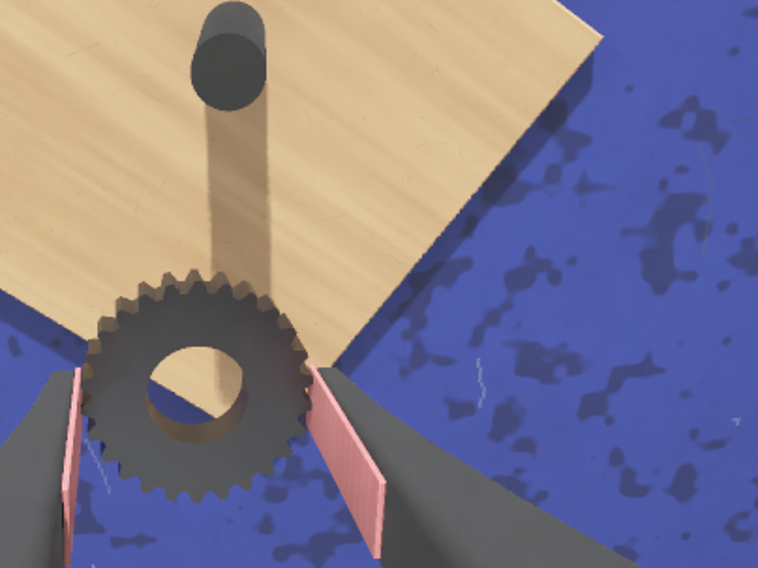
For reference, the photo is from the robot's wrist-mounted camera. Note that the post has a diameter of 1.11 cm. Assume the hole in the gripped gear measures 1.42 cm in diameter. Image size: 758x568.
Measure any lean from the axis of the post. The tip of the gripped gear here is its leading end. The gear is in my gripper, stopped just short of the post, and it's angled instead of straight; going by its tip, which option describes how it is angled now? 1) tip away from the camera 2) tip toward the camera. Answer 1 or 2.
1

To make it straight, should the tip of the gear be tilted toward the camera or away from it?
The tip should be tilted 10° toward the camera.

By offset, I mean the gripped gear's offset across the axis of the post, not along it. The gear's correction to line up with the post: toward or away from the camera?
Toward

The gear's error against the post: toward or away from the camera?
Away

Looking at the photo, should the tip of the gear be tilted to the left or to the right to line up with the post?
To the right.

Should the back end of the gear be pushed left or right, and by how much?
Left, 6°

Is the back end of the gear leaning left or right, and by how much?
Right, 6°
